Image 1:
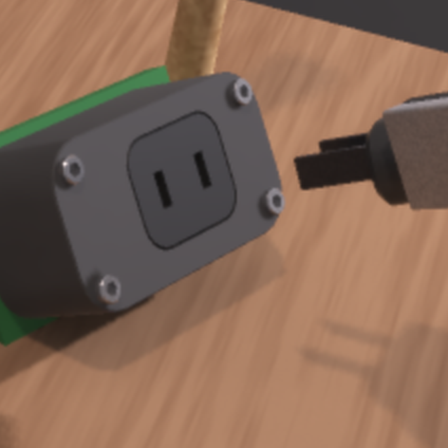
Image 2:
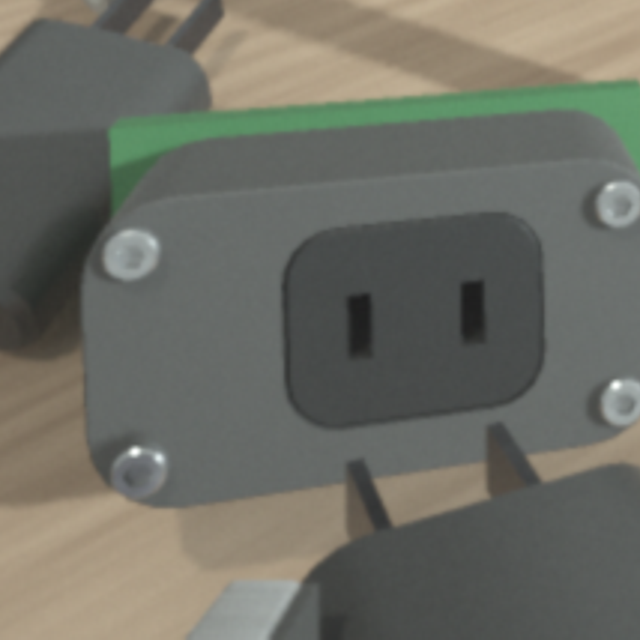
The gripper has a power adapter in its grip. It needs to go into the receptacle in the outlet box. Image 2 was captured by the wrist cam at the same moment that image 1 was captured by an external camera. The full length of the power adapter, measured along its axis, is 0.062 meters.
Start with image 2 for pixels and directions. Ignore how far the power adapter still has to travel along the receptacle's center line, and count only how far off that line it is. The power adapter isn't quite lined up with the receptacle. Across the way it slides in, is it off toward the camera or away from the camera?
away
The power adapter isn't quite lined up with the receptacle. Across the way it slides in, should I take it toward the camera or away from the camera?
toward
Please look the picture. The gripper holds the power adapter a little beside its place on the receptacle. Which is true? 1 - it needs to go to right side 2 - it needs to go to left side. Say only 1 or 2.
2
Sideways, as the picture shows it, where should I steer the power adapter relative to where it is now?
Further left
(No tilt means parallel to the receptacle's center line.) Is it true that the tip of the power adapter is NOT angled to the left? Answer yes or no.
no
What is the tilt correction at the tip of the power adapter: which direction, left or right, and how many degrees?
Right, 15.0°
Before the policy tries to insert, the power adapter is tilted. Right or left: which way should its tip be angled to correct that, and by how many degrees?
Right, 15.0 degrees
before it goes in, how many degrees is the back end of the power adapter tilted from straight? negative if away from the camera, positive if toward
-1.8°
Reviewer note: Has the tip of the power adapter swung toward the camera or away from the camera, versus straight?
The tip has swung 1.8° toward the camera.
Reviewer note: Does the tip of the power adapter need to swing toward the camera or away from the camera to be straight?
The tip needs to swing 1.8° away from the camera.
